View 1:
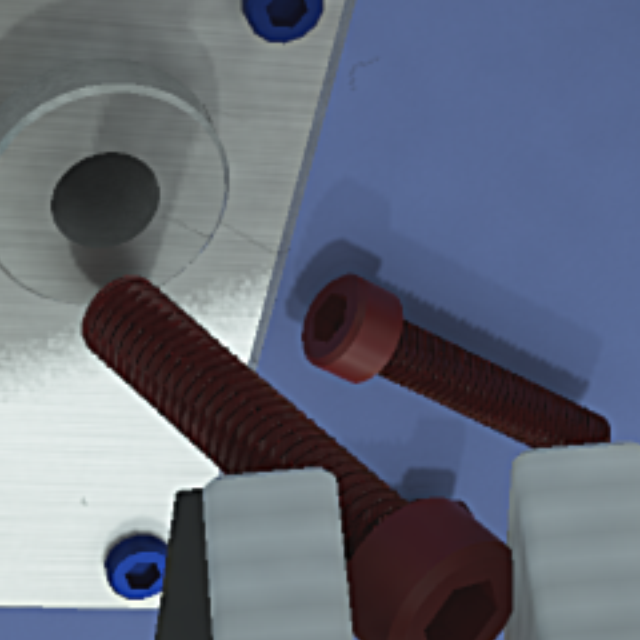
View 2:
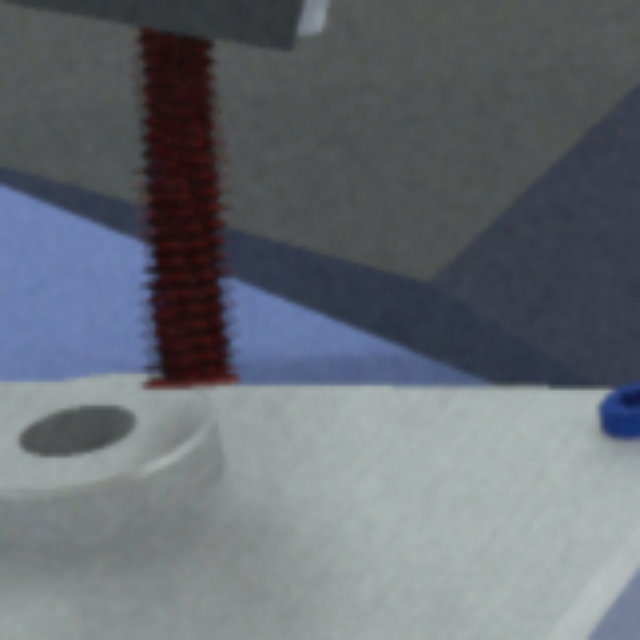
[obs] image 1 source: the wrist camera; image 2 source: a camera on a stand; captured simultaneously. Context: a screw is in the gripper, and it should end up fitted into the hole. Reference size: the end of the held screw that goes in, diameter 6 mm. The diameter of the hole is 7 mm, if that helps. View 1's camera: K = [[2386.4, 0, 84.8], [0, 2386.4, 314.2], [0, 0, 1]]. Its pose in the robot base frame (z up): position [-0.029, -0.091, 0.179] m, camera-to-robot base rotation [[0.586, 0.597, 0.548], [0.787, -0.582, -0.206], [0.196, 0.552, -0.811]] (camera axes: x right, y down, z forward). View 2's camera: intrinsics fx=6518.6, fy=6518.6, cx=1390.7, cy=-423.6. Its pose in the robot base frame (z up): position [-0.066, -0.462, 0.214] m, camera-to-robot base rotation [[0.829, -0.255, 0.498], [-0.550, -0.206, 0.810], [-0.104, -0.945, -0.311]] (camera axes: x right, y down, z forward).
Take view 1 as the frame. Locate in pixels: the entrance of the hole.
(105, 200)

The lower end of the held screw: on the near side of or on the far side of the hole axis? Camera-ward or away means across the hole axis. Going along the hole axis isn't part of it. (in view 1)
far side

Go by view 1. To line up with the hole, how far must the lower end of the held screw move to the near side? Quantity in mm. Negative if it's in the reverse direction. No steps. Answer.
7

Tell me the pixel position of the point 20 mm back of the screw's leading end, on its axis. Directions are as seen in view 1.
(308, 482)

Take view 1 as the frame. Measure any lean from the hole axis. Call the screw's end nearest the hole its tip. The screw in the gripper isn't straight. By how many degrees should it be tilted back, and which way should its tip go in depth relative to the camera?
8.0°, tip away from the camera

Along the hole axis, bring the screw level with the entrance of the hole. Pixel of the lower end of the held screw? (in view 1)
(110, 295)

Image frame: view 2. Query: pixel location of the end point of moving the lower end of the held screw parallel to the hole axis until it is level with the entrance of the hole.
(197, 419)

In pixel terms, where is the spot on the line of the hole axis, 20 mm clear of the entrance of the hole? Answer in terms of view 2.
(20, 120)

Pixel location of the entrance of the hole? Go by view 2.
(77, 430)

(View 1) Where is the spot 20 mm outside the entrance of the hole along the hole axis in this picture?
(178, 384)

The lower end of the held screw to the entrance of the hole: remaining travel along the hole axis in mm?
2 mm

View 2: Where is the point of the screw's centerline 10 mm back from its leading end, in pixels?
(183, 216)

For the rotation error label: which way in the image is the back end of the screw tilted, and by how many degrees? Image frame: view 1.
Right, 20.0°

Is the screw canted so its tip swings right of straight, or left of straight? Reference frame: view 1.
Left

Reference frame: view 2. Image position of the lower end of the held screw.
(191, 386)

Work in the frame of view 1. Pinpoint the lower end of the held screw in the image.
(117, 313)

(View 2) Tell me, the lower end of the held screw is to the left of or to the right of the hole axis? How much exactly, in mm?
7 mm right

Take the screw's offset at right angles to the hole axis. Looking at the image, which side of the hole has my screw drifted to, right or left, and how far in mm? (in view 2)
Right, 7 mm

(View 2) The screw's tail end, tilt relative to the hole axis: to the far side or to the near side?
far side
